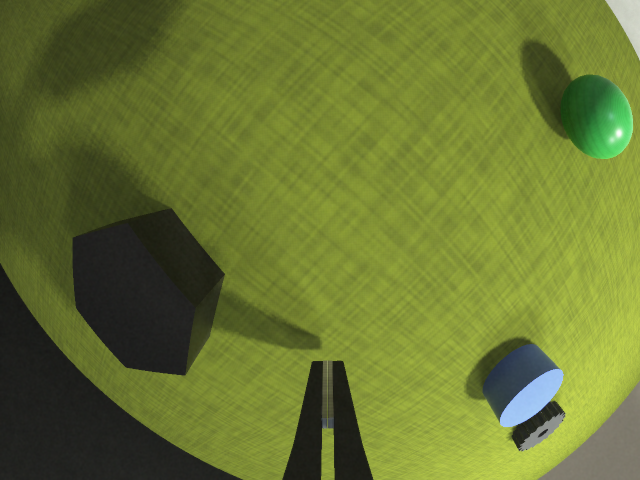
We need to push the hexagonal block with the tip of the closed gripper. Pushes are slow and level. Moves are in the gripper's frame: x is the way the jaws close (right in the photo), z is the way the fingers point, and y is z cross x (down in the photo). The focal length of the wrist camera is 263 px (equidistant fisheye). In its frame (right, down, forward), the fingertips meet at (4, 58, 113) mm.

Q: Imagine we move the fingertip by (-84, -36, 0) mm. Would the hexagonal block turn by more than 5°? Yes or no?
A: No

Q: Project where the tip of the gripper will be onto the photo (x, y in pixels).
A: (149, 291)
